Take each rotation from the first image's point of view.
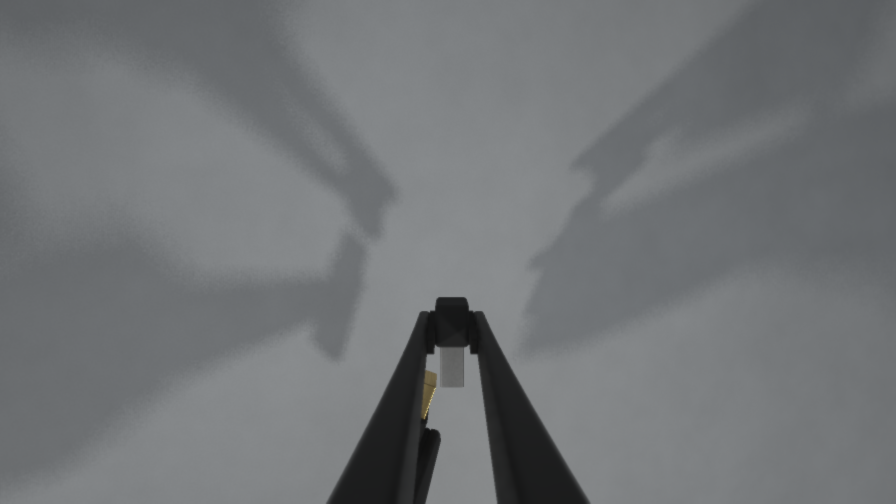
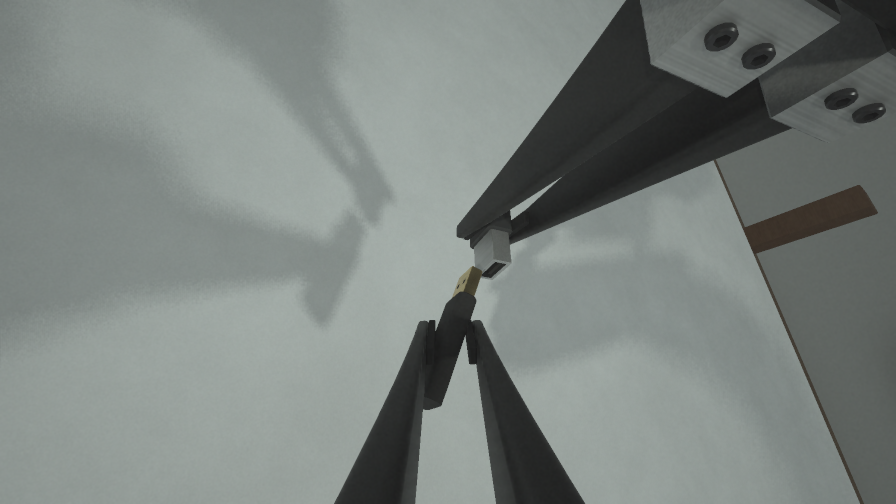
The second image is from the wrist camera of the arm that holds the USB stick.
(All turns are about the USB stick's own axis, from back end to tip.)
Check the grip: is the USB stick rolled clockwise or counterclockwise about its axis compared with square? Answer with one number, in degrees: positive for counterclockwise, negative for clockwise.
24

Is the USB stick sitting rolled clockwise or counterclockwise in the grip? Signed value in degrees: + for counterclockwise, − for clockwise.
24
